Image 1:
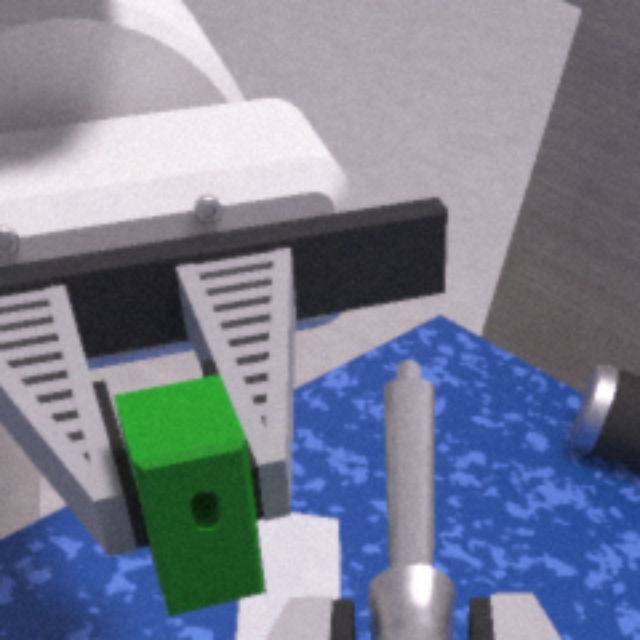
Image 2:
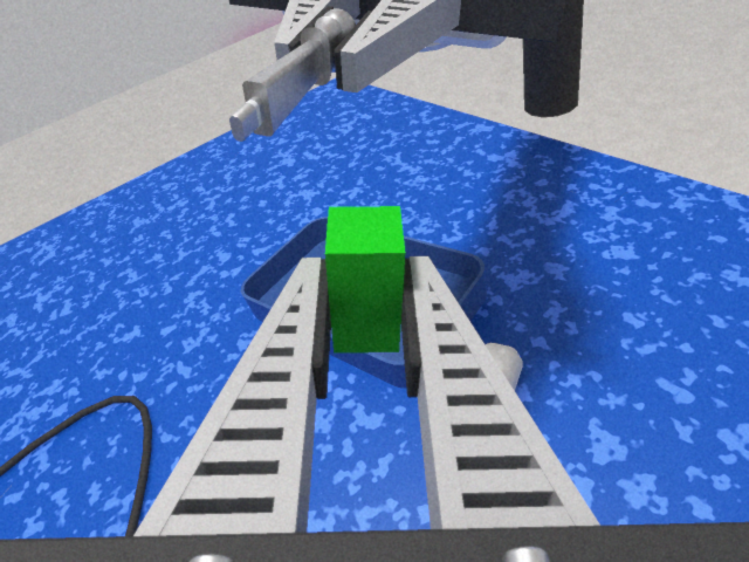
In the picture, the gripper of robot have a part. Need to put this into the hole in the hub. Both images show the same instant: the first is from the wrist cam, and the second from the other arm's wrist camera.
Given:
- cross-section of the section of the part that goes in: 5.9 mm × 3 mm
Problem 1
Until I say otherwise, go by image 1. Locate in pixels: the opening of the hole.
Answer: [206, 511]

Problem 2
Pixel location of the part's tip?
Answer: [409, 380]

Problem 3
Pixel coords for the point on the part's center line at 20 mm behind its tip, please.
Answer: [410, 484]

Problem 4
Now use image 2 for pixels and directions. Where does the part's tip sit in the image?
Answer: [237, 129]

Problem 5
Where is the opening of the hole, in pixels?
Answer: [362, 241]

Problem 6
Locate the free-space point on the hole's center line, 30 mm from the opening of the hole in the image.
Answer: [362, 171]

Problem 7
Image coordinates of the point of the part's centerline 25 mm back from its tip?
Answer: [289, 81]

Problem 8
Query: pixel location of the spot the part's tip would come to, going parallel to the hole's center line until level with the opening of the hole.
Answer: [227, 152]

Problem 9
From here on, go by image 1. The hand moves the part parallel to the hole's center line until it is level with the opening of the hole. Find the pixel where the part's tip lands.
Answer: [382, 336]

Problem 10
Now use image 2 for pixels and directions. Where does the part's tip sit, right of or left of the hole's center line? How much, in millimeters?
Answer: 29.7 mm left

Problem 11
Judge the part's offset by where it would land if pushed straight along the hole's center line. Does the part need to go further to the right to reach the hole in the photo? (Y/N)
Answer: Y

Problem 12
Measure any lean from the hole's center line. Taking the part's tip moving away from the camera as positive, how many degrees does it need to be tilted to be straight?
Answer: -6°

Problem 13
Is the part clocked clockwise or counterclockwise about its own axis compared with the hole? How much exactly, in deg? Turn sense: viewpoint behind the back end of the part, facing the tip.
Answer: 1° counterclockwise

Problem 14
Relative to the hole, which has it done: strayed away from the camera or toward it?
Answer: toward

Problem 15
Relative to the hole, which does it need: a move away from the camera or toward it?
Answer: away

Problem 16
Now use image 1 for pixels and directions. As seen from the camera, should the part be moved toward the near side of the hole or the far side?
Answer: far

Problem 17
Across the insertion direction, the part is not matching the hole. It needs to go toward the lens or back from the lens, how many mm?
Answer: Back from the lens, 13.9 mm.
